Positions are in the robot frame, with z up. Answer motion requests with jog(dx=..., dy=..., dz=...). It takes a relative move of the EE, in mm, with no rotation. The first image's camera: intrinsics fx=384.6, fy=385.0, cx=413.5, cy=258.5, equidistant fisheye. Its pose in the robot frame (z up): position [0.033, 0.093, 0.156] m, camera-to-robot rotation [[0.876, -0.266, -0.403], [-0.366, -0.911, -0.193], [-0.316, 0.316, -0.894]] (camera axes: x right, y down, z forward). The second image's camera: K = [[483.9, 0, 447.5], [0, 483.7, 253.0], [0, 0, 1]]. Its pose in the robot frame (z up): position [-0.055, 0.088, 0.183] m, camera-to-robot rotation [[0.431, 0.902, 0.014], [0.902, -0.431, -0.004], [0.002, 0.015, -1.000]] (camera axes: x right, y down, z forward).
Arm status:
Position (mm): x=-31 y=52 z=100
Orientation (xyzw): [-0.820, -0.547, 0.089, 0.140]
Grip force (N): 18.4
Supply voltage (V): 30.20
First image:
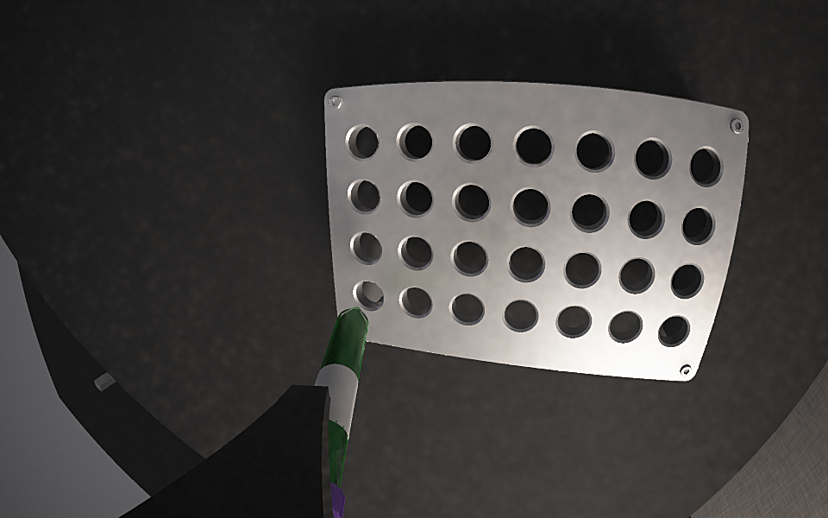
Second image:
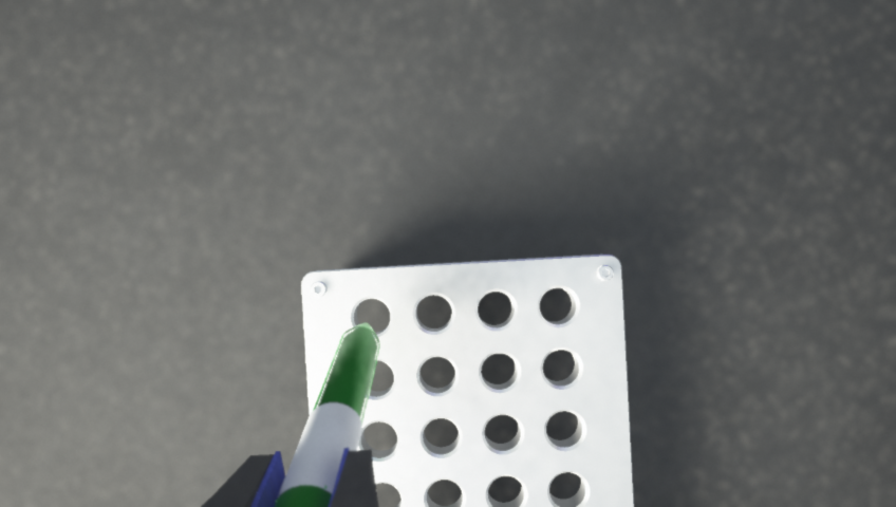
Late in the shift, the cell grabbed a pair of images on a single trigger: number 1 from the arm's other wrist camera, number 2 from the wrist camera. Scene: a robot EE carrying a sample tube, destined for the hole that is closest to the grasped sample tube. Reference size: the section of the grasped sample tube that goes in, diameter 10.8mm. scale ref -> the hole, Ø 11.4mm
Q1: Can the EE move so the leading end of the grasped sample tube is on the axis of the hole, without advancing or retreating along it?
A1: jog(dx=-1, dy=0, dz=0)

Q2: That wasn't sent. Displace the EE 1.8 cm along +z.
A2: jog(dx=0, dy=0, dz=18)
